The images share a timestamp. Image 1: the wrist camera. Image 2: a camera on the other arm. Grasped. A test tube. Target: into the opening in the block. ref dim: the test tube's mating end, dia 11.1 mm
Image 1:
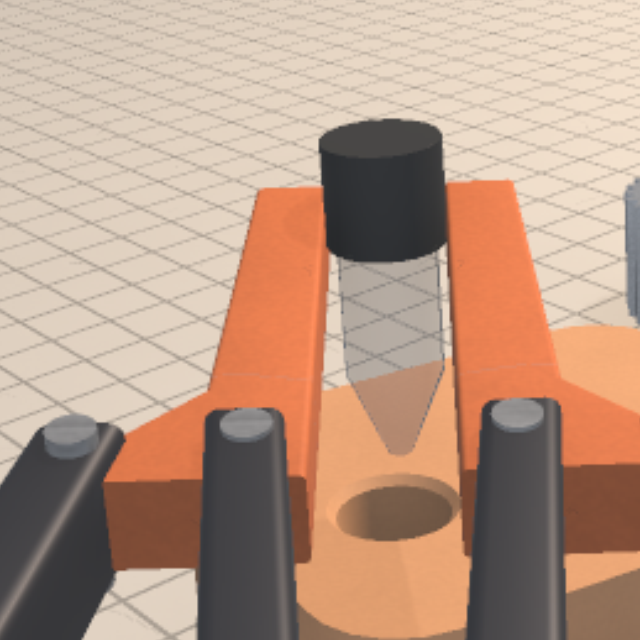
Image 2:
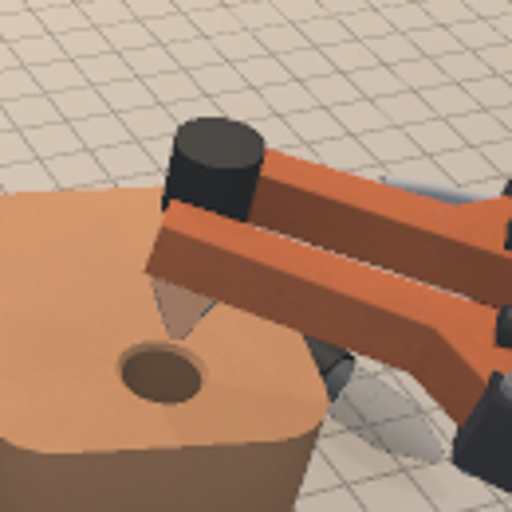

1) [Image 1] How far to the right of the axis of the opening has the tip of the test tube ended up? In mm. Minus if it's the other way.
1

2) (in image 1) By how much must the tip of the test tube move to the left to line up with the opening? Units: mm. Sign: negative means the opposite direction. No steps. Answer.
1

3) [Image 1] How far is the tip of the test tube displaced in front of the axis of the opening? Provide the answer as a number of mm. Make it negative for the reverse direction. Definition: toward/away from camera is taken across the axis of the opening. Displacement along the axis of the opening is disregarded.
1

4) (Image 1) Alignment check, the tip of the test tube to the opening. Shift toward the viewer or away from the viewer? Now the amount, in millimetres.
away, 1 mm
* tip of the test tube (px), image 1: (400, 450)
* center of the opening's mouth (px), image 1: (393, 506)
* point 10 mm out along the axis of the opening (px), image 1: (388, 427)
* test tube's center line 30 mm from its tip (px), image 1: (384, 202)
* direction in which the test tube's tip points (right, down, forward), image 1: [0.05, 0.95, 0.30]
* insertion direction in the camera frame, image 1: [0.05, 0.95, 0.30]
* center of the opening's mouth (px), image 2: (162, 372)
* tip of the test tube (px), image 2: (176, 334)
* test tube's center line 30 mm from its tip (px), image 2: (210, 183)
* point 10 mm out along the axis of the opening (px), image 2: (173, 326)
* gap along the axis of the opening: 7 mm
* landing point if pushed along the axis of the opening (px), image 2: (168, 368)
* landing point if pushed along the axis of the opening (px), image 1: (404, 508)

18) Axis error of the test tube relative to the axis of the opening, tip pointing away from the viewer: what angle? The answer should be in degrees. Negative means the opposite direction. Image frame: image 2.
0

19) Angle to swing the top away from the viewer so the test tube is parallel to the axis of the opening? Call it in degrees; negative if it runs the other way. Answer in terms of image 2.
0

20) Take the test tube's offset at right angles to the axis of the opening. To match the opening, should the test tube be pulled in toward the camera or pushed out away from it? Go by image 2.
Pulled in

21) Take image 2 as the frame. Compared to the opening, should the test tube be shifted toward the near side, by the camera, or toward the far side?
Toward the near side, 1 mm.
